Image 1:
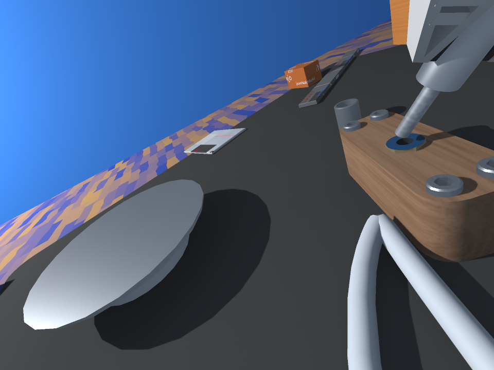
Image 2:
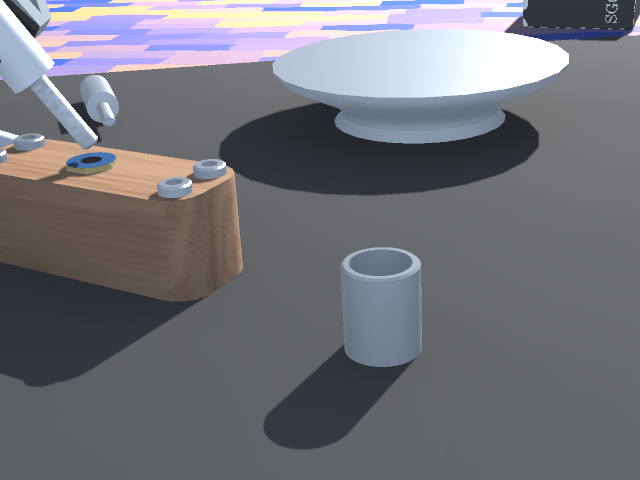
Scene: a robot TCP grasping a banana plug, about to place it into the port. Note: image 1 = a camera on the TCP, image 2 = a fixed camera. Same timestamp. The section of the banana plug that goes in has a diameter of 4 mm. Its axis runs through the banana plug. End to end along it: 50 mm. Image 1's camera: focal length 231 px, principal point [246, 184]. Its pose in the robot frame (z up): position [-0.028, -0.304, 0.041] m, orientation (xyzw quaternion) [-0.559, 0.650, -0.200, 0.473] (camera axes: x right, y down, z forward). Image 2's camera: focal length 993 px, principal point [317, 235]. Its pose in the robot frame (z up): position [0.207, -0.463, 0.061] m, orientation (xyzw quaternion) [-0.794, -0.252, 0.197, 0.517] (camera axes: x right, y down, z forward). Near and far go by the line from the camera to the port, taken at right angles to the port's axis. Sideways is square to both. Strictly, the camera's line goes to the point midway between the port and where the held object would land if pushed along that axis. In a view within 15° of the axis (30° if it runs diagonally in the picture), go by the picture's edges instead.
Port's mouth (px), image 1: [404, 141]
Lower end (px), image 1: [400, 135]
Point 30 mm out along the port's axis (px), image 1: [396, 40]
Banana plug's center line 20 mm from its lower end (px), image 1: [443, 72]
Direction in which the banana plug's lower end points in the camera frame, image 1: [0.02, 0.59, 0.81]
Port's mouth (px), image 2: [91, 160]
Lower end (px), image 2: [91, 145]
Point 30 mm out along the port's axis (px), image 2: [69, 18]
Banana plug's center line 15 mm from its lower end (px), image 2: [44, 89]
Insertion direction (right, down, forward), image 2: [0.05, 0.92, 0.39]
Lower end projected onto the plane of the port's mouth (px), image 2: [93, 158]
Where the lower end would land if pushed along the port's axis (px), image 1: [401, 143]
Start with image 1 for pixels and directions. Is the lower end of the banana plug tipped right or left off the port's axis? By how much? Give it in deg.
29° left
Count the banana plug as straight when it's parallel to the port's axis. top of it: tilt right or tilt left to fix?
left
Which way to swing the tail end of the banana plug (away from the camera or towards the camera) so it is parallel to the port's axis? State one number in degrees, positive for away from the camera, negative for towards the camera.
13
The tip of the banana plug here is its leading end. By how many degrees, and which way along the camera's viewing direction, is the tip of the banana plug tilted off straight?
13° away from the camera
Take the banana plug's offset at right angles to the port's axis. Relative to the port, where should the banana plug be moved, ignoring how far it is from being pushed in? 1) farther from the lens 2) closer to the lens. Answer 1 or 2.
1
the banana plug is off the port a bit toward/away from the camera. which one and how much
toward, 0.8 mm
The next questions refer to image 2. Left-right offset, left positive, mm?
-0.6 mm
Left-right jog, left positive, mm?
0.6 mm
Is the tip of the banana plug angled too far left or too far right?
Too far right
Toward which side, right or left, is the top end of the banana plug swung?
left
